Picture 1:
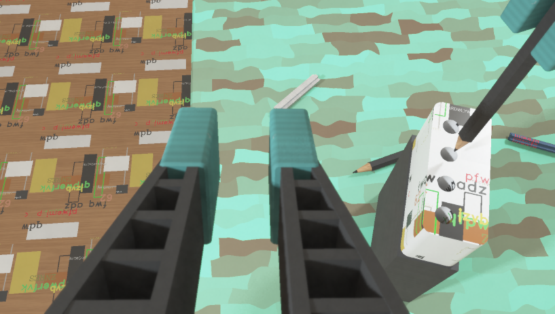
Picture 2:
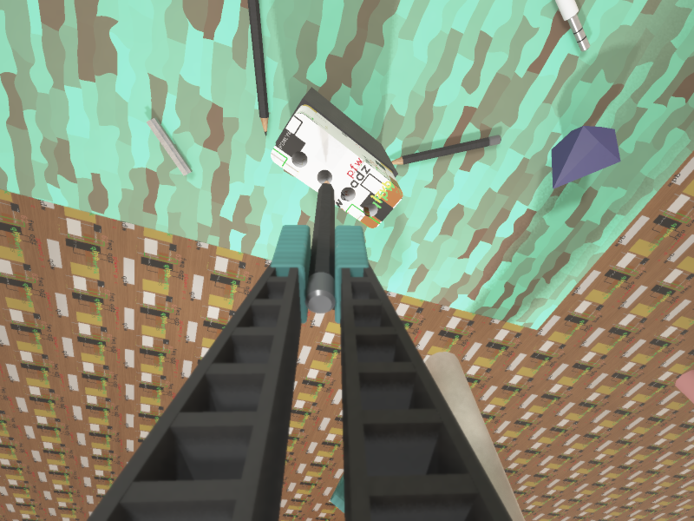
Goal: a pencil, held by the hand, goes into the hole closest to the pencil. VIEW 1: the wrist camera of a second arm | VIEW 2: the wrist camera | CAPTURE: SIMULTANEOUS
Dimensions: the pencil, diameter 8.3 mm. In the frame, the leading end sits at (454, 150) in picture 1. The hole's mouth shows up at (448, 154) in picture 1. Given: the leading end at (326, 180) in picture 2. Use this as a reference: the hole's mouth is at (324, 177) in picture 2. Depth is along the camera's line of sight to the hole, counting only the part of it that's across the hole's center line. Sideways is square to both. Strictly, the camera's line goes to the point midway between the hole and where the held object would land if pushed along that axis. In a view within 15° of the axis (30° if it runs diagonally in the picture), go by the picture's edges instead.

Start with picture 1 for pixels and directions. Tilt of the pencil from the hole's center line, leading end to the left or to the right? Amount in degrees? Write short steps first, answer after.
Leading end at (454, 150)
50 mm back along its center line: (502, 89)
If it were straight, that would be at (502, 89)
The difference has a component of 0.0 px to the right
At about 2.7 px/mm, that's 0.0 / 2.7 = 0.0 mm
Its tail end leans asin(0.0 / 50) = 0° that way
=> 0 deg

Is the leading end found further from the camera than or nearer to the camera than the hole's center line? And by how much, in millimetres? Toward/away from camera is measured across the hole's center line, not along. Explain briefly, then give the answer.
Picture 1: leading end at (454, 150), hole at (448, 154)
Picture 2: leading end at (326, 180), hole at (324, 177)
Let g be the gap along the axis, d the offset away from picture 1's camera, and s the offset to the right in picture 1
s ≈ 1.2 mm
In picture 1 it looks 2.8 mm out along the axis: 0.58 g + 0.82 d = 2.8
In picture 2 it looks 1.7 mm out along the axis: 0.3 g - 0.8 d - 0.51 s = 1.7
Solving: g = 5.8 mm, d = -0.7 mm
=> 0.7 mm nearer
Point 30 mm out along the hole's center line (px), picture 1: (473, 122)
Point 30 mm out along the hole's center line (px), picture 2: (323, 196)
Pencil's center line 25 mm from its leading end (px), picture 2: (326, 197)
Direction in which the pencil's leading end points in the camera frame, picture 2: [-0.04, -0.53, 0.85]
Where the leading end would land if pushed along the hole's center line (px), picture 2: (327, 177)
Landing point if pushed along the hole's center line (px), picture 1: (450, 156)

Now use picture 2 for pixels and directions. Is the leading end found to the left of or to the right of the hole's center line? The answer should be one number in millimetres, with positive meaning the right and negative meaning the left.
+1.4
